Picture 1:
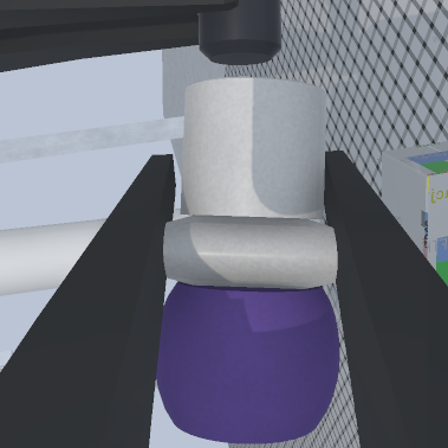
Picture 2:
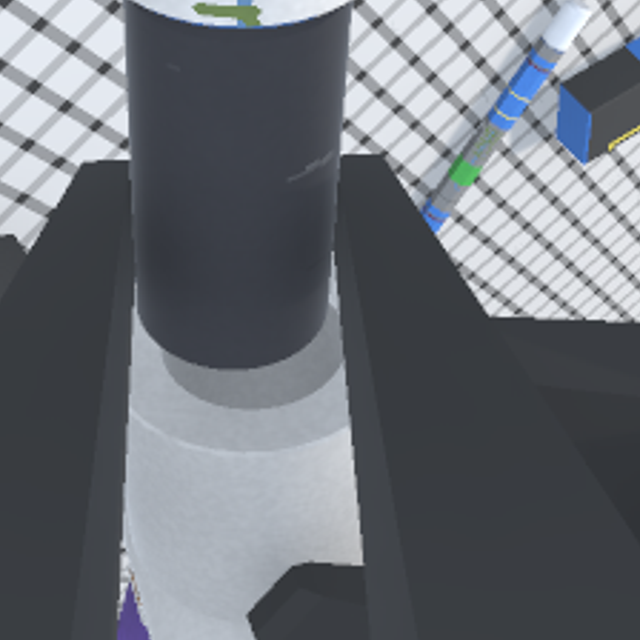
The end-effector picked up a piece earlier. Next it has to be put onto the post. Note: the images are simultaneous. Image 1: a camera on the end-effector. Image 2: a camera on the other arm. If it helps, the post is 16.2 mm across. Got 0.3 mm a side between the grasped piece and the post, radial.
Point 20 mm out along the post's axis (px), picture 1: (242, 161)

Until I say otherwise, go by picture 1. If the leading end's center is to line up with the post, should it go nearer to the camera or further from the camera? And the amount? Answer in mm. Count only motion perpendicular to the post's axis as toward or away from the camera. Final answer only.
Further, 3.0 mm

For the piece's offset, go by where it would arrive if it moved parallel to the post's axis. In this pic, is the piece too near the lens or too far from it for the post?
Too near

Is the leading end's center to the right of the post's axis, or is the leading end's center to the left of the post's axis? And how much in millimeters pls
Right, 2.9 mm

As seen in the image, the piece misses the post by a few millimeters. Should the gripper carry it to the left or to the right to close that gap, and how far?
To the left, 2.9 mm
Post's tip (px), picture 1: (240, 59)
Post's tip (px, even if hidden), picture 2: (231, 315)
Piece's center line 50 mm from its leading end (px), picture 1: (247, 358)
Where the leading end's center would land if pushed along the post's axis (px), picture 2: (255, 285)

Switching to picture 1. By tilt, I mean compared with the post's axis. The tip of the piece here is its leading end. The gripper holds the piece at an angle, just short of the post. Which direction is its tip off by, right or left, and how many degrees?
Right, 3.2 degrees

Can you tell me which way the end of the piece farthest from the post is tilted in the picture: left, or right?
Left
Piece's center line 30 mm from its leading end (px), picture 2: (266, 550)
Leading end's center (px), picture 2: (253, 340)
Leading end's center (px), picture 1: (256, 92)
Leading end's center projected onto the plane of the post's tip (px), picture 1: (255, 55)
